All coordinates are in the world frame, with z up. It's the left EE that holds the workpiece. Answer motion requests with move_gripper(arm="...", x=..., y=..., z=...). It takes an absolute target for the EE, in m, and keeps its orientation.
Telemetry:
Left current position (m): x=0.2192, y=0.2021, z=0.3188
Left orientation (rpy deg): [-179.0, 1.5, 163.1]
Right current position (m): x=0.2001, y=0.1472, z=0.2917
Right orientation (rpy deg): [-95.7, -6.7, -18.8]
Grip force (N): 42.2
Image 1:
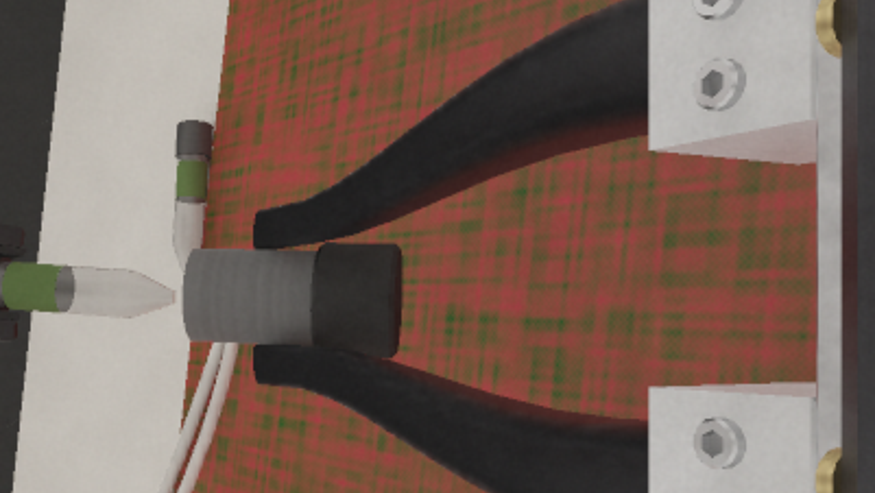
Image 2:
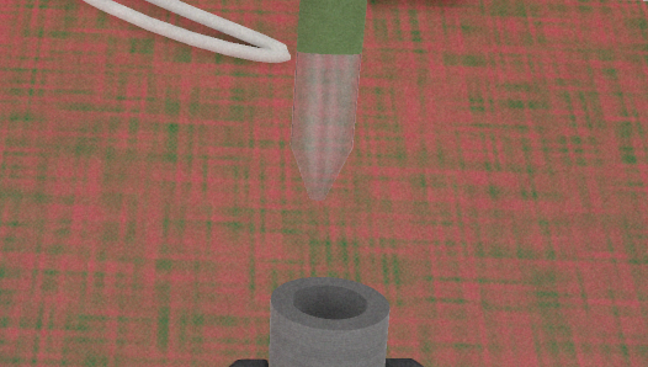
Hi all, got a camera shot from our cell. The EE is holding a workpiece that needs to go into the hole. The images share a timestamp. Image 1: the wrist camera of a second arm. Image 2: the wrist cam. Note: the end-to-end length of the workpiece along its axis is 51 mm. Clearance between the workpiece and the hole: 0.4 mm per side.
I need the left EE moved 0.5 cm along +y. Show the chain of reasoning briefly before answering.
Now at x=0.2192, y=0.2021, z=0.3188
Move by x=0.0000, y=0.0050, z=0.0000
x: 0.2192 + 0.0000 = 0.2192
y: 0.2021 + 0.0050 = 0.2071
z: 0.3188 + 0.0000 = 0.3188
Answer: move_gripper(arm="left", x=0.2192, y=0.2071, z=0.3188)
